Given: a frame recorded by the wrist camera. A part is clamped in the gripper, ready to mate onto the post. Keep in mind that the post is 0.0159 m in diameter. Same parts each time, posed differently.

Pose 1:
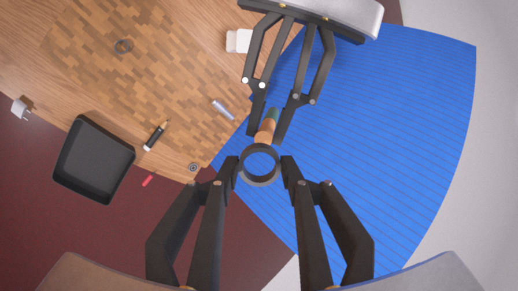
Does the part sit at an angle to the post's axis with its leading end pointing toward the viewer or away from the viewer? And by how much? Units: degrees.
3° away

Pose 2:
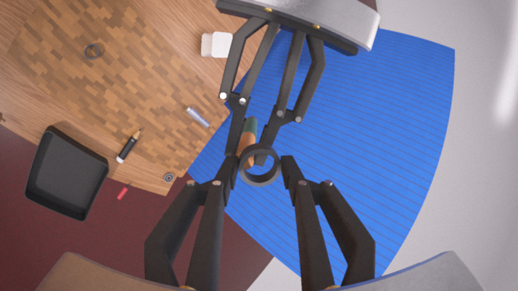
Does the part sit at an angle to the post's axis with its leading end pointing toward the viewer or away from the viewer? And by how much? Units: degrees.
3° toward

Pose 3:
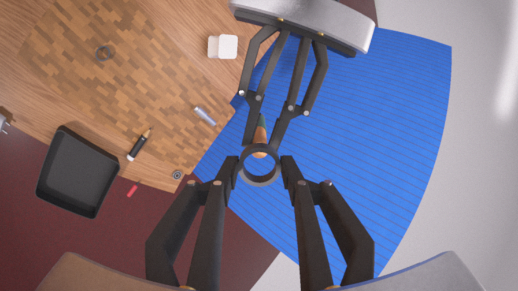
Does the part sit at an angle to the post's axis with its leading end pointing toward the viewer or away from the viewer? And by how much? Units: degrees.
0°

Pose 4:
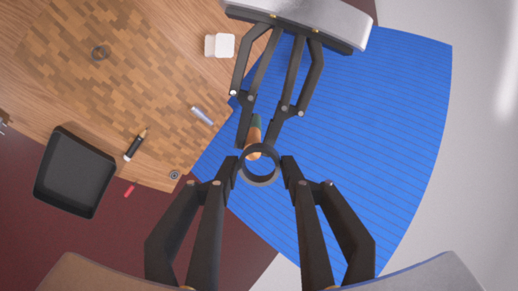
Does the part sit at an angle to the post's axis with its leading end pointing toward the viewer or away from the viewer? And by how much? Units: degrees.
1° toward

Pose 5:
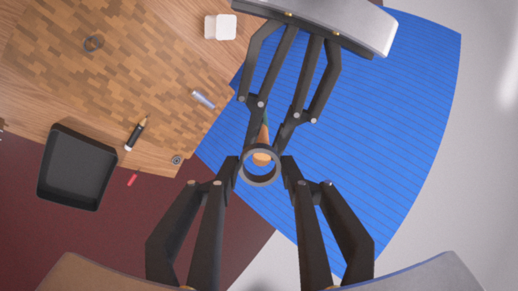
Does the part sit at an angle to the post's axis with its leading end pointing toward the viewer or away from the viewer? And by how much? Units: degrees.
6° away

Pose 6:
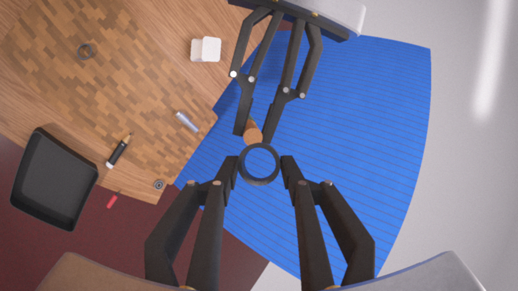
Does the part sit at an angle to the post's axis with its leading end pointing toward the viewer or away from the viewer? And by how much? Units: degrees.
15° away

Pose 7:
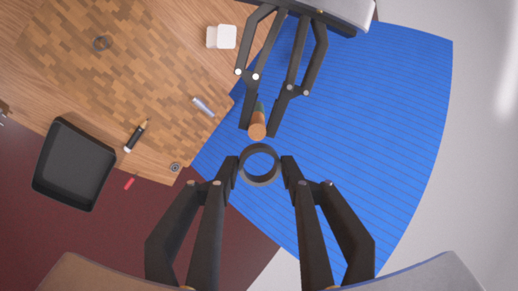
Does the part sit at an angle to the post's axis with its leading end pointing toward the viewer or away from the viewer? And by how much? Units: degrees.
0°

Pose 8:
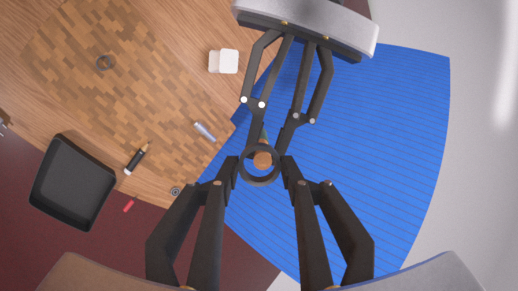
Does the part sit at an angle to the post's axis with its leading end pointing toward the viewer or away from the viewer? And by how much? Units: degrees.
0°
